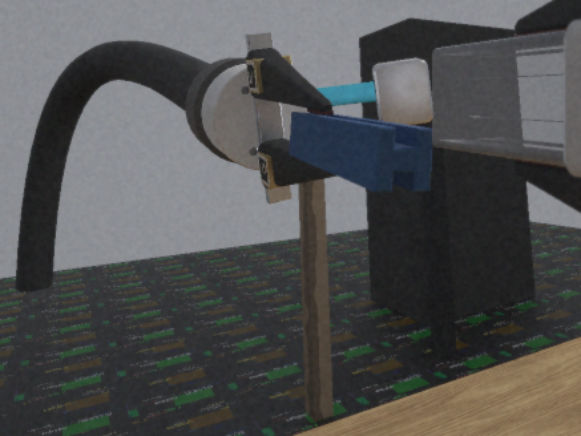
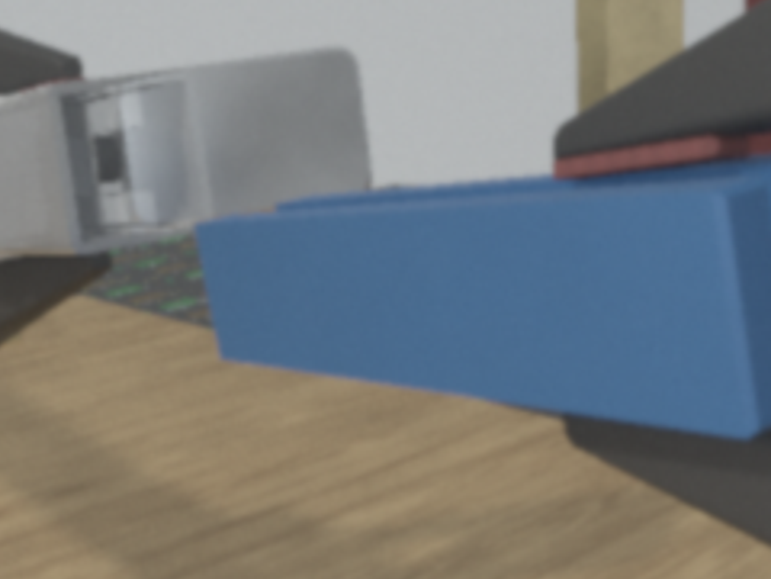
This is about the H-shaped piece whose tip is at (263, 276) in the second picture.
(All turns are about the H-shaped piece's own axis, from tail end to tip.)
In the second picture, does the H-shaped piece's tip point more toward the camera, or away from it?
Away
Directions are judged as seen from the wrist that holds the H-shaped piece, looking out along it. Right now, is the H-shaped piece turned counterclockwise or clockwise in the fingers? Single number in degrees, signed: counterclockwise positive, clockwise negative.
12
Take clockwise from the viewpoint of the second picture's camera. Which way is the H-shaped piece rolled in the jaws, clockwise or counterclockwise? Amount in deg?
Counterclockwise, 12 degrees
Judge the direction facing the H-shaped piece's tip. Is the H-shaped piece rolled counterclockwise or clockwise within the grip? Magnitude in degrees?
Clockwise, 12 degrees
